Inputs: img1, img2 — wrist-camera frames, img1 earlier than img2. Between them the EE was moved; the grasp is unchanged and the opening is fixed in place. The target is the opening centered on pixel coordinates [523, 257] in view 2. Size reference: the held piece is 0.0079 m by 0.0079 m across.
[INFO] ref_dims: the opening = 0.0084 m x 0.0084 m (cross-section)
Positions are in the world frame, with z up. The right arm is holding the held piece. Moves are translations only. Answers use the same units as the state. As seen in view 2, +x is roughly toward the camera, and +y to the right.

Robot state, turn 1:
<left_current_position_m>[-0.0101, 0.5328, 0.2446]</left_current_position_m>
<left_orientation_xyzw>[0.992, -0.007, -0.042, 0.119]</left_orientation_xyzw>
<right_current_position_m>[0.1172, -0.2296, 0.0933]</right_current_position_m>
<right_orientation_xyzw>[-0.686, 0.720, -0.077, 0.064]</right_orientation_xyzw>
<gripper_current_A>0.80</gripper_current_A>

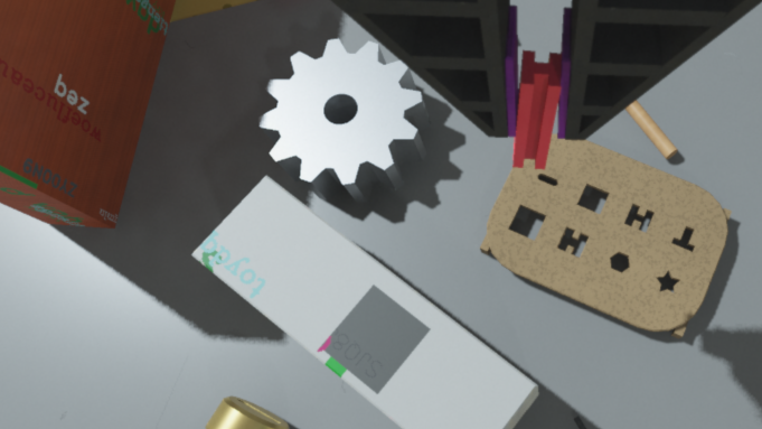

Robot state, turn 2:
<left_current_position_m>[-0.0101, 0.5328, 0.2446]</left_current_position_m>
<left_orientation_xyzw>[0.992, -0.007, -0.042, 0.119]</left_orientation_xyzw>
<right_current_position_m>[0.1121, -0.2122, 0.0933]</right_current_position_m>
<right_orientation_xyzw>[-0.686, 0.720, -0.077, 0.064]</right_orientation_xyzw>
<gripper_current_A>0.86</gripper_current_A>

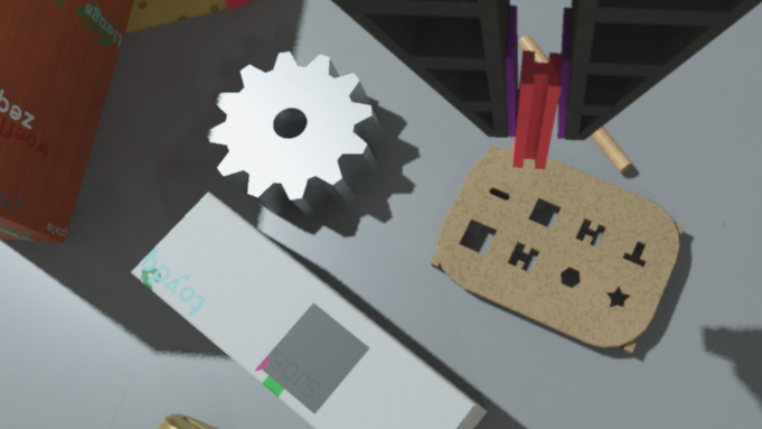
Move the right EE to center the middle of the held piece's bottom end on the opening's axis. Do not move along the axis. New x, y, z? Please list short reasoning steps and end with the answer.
Now at [0.1121, -0.2122, 0.0933]
Move by [0.0064, -0.0034, 0.0000]
x: 0.1121 + 0.0064 = 0.1185
y: -0.2122 - 0.0034 = -0.2156
z: 0.0933 + 0.0000 = 0.0933
=> [0.1185, -0.2156, 0.0933]
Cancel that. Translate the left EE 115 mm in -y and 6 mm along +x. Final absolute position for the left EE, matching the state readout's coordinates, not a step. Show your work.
Now at [-0.0101, 0.5328, 0.2446]
Move by [0.0060, -0.1150, 0.0000]
x: -0.0101 + 0.0060 = -0.0041
y: 0.5328 - 0.1150 = 0.4178
z: 0.2446 + 0.0000 = 0.2446
=> [-0.0041, 0.4178, 0.2446]
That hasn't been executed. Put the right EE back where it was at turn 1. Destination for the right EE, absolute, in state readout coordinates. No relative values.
[0.1172, -0.2296, 0.0933]
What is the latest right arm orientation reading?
[-0.686, 0.720, -0.077, 0.064]
